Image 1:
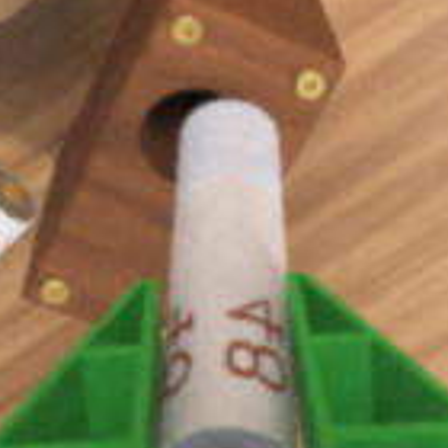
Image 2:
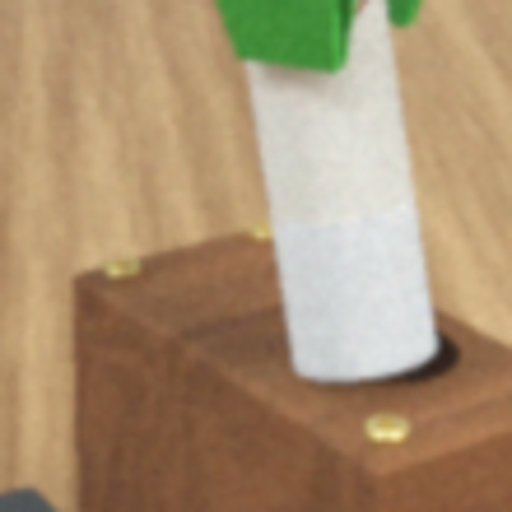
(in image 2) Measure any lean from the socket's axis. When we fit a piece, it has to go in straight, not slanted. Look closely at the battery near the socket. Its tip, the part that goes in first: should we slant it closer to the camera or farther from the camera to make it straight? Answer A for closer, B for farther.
B
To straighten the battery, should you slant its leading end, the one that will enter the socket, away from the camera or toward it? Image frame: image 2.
away
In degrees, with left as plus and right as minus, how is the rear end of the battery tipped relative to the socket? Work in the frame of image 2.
+10°
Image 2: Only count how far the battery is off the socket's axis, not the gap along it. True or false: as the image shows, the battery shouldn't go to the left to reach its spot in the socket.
True
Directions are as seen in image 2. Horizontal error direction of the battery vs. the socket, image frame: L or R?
L
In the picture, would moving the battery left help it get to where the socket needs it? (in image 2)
No
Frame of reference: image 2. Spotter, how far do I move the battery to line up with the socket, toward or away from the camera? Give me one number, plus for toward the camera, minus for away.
-6 mm
